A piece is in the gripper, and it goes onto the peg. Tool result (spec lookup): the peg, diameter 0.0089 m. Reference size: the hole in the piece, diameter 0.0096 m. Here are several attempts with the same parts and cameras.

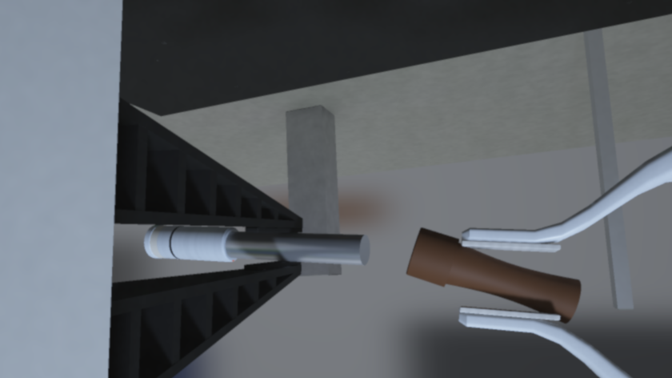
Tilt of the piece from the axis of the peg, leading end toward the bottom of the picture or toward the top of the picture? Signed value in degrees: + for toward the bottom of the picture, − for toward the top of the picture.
-16
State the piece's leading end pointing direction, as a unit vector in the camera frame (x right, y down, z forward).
[-0.93, -0.30, 0.22]
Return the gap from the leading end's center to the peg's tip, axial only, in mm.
13.9 mm

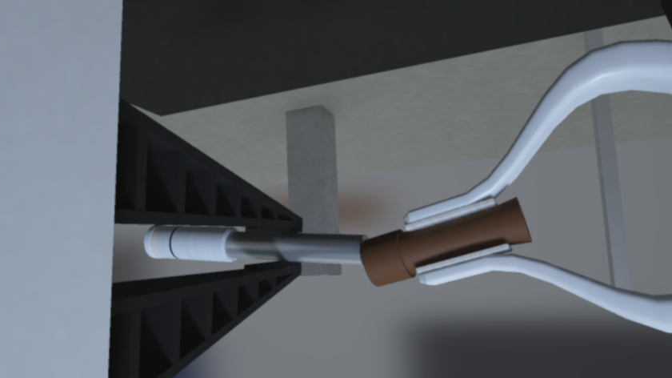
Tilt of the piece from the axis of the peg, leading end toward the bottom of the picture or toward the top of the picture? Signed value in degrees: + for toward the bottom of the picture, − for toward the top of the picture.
18
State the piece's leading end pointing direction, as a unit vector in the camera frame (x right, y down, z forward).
[-0.87, 0.30, 0.39]
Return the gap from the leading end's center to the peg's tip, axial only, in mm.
2.2 mm

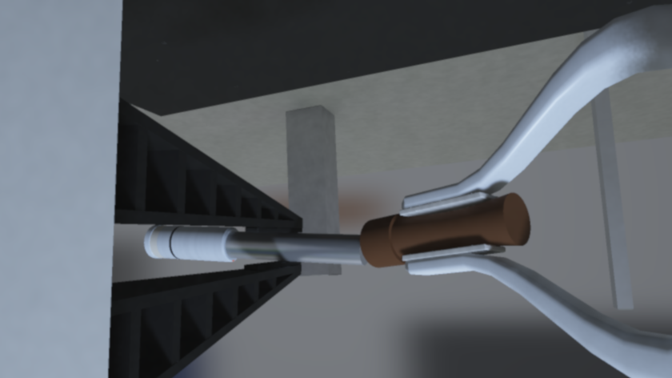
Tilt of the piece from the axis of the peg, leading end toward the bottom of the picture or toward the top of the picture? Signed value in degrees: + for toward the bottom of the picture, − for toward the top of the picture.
9
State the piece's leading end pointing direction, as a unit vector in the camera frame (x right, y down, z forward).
[-0.66, 0.17, 0.73]
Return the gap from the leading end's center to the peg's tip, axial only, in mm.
3.5 mm

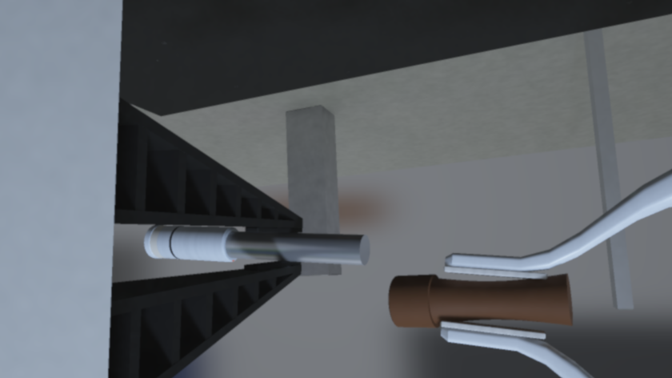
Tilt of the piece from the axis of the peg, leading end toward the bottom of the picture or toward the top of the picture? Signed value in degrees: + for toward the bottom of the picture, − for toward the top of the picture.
5
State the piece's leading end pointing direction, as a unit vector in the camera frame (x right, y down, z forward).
[-0.87, 0.10, 0.49]
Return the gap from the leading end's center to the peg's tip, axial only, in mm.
10.8 mm

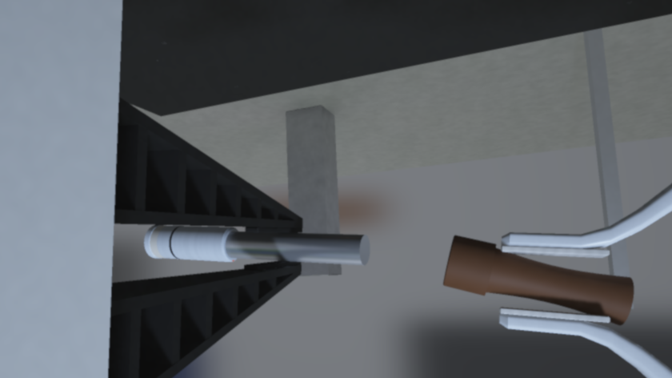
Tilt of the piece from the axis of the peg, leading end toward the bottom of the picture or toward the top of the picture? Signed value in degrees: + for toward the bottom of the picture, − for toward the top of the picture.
-11
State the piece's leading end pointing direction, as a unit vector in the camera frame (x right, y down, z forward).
[-0.94, -0.21, 0.28]
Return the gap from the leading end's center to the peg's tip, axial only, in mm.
24.0 mm

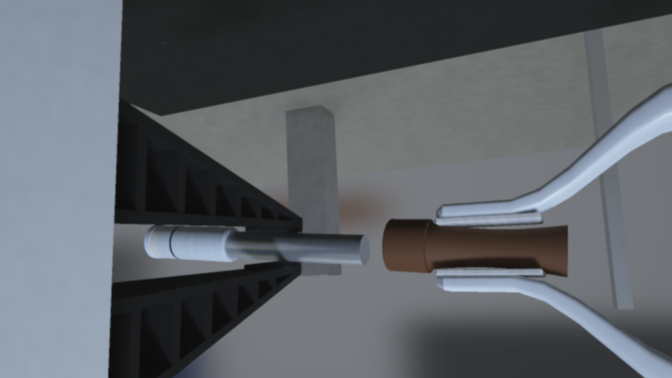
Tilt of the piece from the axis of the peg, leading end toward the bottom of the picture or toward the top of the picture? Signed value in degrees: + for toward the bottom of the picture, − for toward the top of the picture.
0
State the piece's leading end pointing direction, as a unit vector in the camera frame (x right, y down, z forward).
[-0.90, -0.01, 0.44]
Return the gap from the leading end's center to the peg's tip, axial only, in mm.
9.8 mm

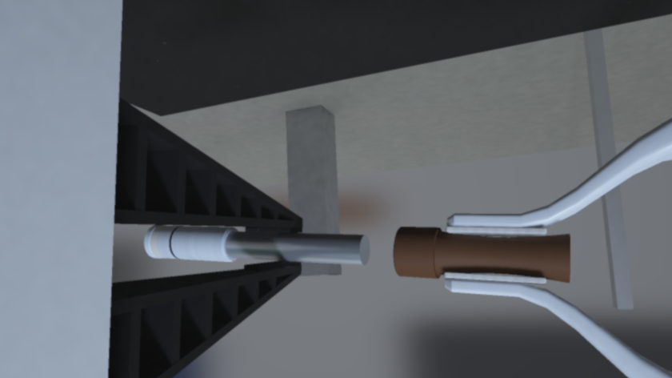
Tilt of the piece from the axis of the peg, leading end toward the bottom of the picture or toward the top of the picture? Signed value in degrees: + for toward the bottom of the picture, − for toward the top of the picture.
0
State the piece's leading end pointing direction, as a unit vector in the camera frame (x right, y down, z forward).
[-0.91, -0.01, 0.42]
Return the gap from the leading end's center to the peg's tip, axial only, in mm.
10.5 mm

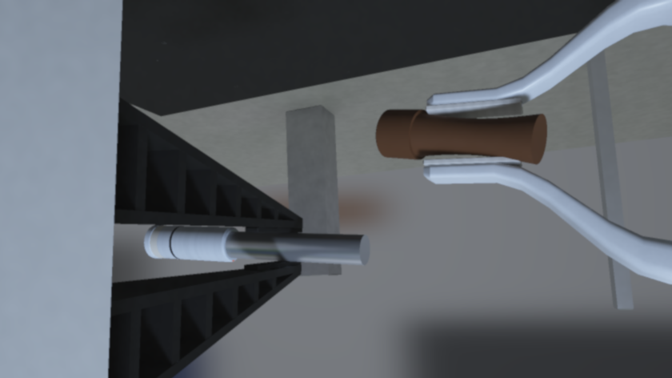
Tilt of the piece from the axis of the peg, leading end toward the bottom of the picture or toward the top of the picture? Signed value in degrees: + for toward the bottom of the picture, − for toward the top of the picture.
-7
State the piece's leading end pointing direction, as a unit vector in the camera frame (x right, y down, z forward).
[-0.77, -0.14, 0.62]
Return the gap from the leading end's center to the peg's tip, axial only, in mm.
5.2 mm
